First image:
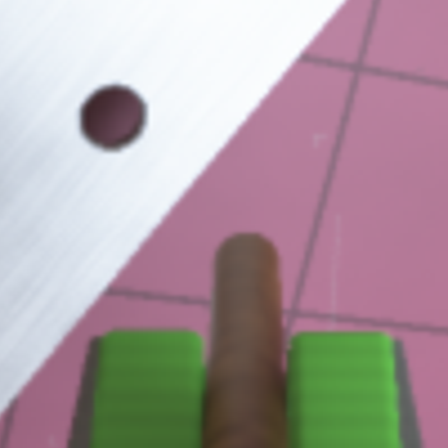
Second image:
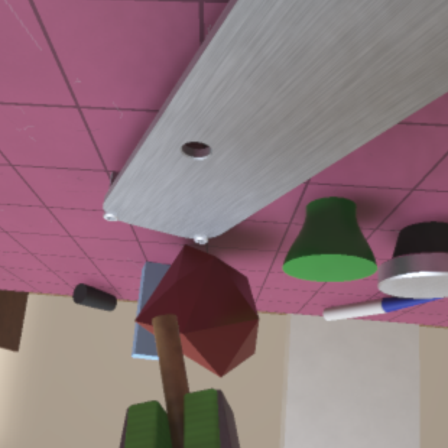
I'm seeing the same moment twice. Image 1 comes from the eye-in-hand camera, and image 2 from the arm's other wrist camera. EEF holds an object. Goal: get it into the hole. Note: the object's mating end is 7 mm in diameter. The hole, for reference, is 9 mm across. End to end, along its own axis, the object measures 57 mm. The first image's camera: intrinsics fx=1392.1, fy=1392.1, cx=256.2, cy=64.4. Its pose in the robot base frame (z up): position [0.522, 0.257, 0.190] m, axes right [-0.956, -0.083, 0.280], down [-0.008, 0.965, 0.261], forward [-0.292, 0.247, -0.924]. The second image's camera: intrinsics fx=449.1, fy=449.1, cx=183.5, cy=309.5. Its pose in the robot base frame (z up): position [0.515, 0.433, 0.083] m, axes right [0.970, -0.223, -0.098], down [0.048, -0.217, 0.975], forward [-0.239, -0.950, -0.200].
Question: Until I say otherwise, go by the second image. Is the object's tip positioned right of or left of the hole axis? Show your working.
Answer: Leading end at [164, 318], hole at [196, 151]
Gap along the axis ≈ 52.0 mm
Pushed straight in, it lands at [182, 151]
Its miss has a component of 13.7 px left
Scale that way ≈ 3.28 px/mm
Offset = 13.7 / 3.28 = 4.2 mm
Answer: left

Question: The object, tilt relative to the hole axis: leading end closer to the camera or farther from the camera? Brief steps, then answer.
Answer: If it were straight, the object would be seen about 80° from end-on
It's seen about 75° from end-on
Its back end leans 80 - 75 = 5° closer to the camera, so its leading end points farther from the camera
Answer: farther

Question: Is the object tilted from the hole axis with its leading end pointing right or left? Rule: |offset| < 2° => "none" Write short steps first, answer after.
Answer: Leading end at [164, 318]
30 mm back along its center line: [182, 426]
If it were straight, that would be at [152, 427]
The difference has a component of 29.3 px right
At about 3.74 px/mm, that's 29.3 / 3.74 = 7.8 mm
Its back end leans asin(7.8 / 30) = 15° that way, so its leading end points left
Answer: left
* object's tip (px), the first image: [246, 263]
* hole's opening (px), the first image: [113, 118]
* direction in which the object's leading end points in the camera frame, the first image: [0.00, -0.27, 0.96]
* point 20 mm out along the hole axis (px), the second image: [190, 212]
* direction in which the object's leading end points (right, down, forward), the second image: [-0.17, -0.95, 0.28]
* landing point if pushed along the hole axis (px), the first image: [144, 116]
